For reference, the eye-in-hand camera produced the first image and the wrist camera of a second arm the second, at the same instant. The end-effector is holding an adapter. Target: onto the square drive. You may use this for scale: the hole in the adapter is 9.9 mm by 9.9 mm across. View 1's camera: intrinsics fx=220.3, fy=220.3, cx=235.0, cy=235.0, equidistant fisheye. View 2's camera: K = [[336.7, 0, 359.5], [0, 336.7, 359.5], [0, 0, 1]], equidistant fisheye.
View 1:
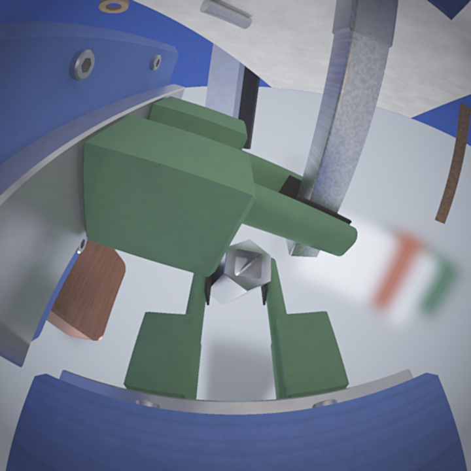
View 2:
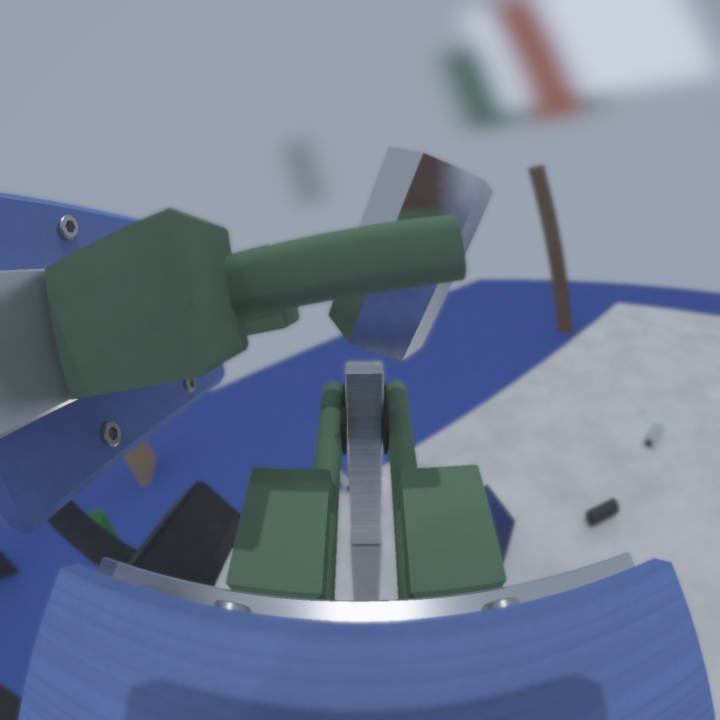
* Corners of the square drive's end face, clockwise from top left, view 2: [346, 361], [381, 361], [384, 373], [344, 374]
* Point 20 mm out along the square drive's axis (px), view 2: [363, 287]
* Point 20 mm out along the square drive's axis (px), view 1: [285, 282]
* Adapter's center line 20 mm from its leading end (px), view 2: [414, 239]
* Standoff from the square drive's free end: 12.6 mm
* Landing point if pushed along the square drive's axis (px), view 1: [254, 237]
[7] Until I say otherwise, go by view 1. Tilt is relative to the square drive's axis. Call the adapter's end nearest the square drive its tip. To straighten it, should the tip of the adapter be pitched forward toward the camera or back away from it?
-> The tip should be pitched back away from the camera.
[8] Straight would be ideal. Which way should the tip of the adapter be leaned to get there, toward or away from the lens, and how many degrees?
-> Away from the lens, 16°
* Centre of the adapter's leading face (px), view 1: [248, 263]
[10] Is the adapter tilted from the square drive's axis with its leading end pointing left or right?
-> Right
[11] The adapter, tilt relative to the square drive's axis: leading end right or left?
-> Right
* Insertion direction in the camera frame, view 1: [0.09, -0.74, -0.67]
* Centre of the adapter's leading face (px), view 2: [375, 332]
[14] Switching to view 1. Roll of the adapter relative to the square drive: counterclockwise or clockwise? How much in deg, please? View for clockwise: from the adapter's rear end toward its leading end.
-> 0 deg
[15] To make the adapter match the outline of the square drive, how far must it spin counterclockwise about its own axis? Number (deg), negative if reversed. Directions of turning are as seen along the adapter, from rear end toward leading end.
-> 0
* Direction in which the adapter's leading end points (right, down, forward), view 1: [0.29, -0.43, -0.86]
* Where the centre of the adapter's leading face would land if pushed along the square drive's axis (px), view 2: [375, 390]
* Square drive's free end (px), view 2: [364, 367]
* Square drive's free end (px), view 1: [300, 245]
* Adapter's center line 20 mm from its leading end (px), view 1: [232, 278]
